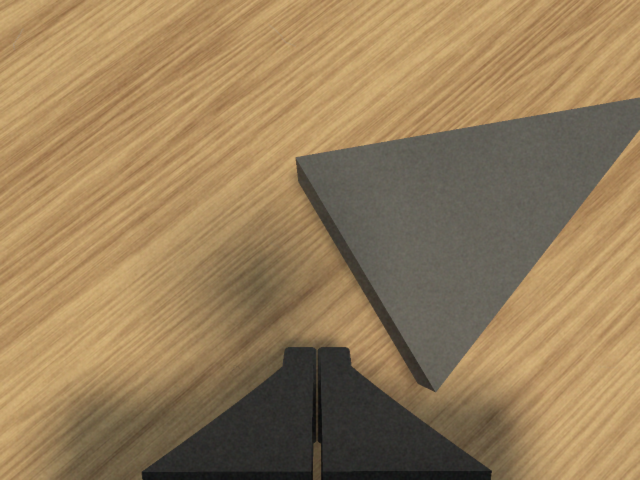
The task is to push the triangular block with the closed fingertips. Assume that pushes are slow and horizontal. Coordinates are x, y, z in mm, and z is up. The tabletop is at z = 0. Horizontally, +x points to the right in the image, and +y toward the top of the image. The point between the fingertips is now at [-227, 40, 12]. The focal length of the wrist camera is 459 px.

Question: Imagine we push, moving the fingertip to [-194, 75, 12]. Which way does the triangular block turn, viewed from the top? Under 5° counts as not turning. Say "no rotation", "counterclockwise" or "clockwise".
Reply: no rotation

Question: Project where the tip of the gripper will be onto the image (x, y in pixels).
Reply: [430, 250]

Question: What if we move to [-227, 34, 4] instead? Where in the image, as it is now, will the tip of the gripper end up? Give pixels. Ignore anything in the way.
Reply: [317, 393]

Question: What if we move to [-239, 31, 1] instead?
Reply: [275, 401]
